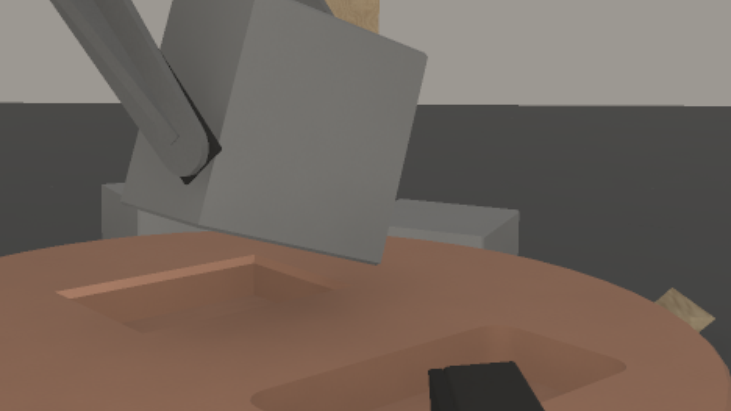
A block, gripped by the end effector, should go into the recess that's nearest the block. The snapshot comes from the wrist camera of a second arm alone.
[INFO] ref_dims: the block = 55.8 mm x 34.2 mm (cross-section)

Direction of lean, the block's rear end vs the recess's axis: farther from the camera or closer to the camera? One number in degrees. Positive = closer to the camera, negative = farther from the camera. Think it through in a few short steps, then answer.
If it were straight, the block would be seen about 77° from end-on
It's seen about 88° from end-on
Its rear end leans 88 - 77 = 11° farther from the camera, so its bottom points closer to the camera
So: -11
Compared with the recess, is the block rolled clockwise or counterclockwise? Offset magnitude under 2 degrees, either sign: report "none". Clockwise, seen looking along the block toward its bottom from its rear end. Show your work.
Across its bottom, its midline runs from (159, 216) to (332, 253)
Matched to the recess, that would run from (160, 216) to (331, 252)
So it's rolled about 1° clockwise
So: none
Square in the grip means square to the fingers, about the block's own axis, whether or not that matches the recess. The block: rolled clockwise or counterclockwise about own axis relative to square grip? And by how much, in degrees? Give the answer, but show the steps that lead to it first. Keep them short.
Across its bottom, its midline runs from (159, 216) to (332, 253)
Square in the fingers, that would run from (177, 221) to (314, 248)
So it's rolled about 14° clockwise
So: 14 degrees clockwise
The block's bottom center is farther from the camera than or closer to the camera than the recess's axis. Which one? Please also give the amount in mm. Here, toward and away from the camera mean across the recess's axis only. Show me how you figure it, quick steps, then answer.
Bottom at (251, 235), recess at (206, 288)
Gap along the axis ≈ 18.0 mm
Pushed straight in, it lands at (251, 308)
Its miss has a component of 20.2 px closer to the camera
Scale that way ≈ 1.13 px/mm
Offset = 20.2 / 1.13 = 17.9 mm
So: 17.9 mm closer
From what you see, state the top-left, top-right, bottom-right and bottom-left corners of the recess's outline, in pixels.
(65, 292), (253, 256), (342, 285), (145, 329)
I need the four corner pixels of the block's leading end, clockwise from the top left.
(123, 205), (293, 242), (375, 265), (198, 228)
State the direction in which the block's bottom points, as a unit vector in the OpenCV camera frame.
[-0.23, 0.96, -0.12]
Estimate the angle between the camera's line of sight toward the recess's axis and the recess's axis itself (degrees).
74
